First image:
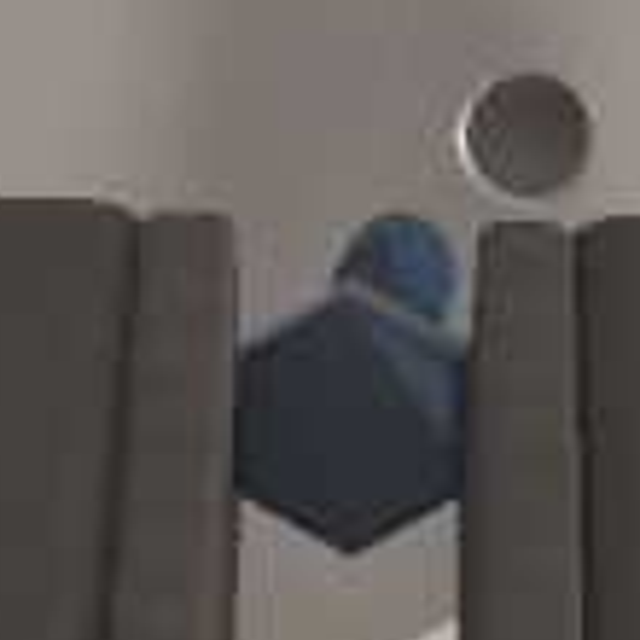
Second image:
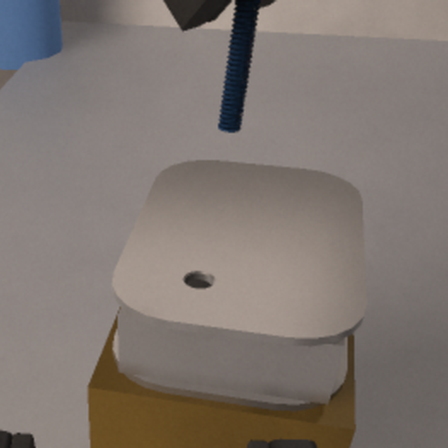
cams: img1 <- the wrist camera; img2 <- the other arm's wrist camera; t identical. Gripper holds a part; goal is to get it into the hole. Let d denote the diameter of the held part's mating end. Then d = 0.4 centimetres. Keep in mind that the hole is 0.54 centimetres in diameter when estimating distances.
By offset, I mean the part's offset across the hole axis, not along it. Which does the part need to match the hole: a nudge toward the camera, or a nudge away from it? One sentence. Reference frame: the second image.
It needs a nudge toward the camera.
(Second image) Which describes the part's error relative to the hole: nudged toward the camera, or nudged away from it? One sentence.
It's nudged away from the camera.
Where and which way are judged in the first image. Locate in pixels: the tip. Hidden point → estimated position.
(400, 266)
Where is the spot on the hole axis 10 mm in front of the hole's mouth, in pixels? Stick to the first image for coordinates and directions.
(541, 170)
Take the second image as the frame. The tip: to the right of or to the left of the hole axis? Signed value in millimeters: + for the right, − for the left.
3
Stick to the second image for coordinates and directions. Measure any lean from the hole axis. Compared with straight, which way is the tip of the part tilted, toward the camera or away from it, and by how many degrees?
Toward the camera, 3°
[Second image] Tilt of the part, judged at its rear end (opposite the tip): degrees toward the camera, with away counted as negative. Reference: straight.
-3°
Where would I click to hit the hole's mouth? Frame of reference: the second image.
(199, 279)
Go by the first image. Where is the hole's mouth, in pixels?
(528, 137)
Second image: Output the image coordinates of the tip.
(229, 128)
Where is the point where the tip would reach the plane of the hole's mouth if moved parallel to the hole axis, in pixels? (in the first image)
(395, 159)
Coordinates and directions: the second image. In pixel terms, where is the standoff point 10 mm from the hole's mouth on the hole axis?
(203, 232)
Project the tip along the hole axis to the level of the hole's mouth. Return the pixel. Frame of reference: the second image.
(214, 266)
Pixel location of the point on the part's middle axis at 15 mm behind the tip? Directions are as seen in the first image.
(372, 353)
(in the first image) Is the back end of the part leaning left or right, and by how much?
Left, 4°
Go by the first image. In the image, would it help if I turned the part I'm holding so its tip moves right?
No
